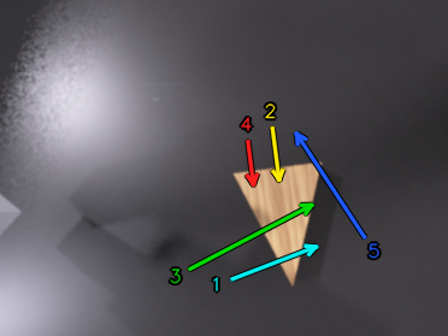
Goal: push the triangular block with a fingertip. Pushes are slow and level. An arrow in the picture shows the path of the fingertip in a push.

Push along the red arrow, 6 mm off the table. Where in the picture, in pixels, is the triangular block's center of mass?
(283, 208)

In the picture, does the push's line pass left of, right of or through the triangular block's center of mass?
Left of it

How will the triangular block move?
It slides, and turns counterclockwise by about 30° (seen from above).
